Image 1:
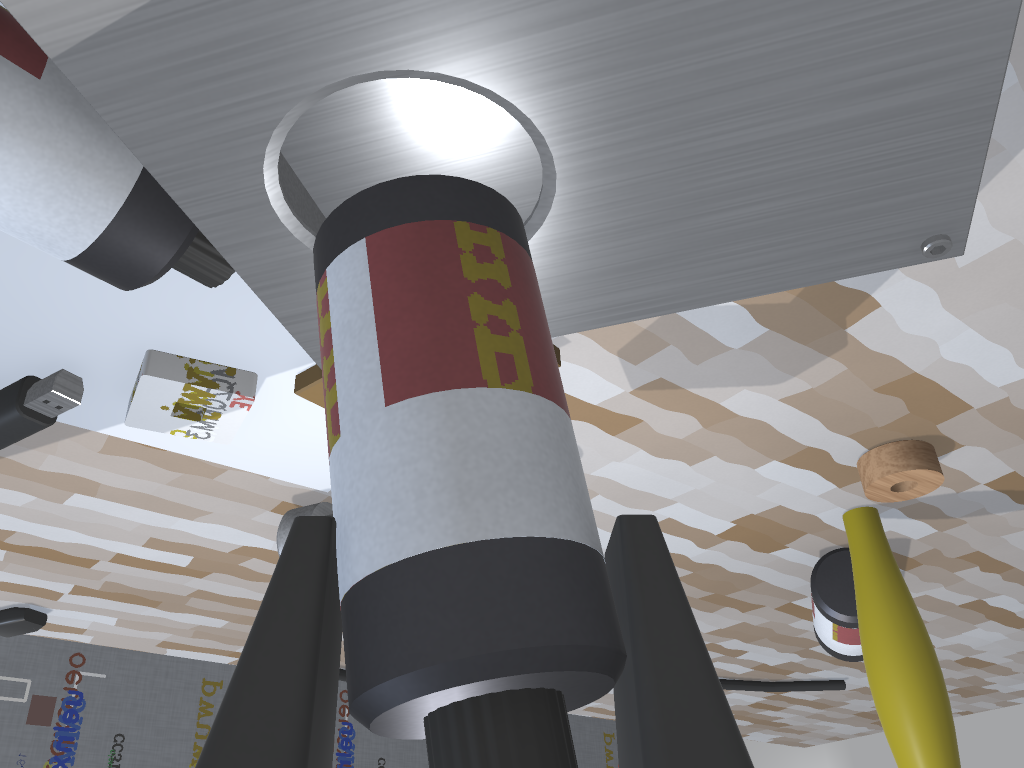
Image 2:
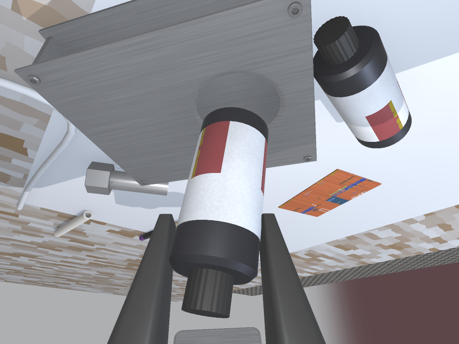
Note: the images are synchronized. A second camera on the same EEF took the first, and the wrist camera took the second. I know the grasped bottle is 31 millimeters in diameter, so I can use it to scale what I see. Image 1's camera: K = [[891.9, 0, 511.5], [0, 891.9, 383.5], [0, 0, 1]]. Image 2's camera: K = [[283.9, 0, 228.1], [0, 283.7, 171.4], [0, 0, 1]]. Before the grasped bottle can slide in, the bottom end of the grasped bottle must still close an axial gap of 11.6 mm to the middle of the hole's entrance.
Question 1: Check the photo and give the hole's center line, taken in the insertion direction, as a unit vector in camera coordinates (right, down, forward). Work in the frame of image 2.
[0.01, -0.85, 0.53]

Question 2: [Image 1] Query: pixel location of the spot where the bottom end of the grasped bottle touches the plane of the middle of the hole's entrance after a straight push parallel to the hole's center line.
(420, 183)

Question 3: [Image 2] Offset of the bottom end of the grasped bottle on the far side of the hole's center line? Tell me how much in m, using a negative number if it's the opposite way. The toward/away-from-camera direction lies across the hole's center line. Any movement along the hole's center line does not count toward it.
0.001

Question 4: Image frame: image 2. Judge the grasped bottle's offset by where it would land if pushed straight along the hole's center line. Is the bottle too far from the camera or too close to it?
Too far from the camera, by 1 mm.

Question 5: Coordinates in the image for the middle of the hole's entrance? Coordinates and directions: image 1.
(412, 189)

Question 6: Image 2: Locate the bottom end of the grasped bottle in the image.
(235, 128)

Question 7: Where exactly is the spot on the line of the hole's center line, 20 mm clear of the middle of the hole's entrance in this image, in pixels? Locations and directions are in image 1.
(410, 291)

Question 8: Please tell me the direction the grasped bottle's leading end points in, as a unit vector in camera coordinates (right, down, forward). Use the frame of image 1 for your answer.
[-0.17, -0.84, 0.51]

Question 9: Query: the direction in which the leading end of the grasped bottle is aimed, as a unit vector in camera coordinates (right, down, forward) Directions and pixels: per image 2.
[0.14, -0.83, 0.54]

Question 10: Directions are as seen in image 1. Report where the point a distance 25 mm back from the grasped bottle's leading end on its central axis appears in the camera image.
(442, 384)

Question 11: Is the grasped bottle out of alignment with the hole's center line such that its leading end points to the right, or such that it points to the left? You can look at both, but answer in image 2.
right

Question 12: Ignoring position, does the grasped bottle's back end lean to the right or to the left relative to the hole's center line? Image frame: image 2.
left

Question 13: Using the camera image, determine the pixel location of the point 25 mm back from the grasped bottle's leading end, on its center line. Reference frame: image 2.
(228, 173)

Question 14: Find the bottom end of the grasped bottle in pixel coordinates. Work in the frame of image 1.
(419, 241)

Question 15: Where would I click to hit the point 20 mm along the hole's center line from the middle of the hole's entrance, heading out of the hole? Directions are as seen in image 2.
(238, 141)

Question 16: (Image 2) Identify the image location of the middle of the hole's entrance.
(238, 108)

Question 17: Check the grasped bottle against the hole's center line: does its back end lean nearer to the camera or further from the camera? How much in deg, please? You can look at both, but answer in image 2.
nearer, 1 deg

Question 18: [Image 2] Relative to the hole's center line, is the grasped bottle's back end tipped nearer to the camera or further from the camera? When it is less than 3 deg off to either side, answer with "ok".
ok

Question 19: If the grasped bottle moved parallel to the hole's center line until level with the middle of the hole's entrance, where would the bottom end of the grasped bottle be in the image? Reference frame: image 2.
(235, 110)

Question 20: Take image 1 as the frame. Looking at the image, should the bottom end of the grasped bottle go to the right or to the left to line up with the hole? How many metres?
left, 0.001 m

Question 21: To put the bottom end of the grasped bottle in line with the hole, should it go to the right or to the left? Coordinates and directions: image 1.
left
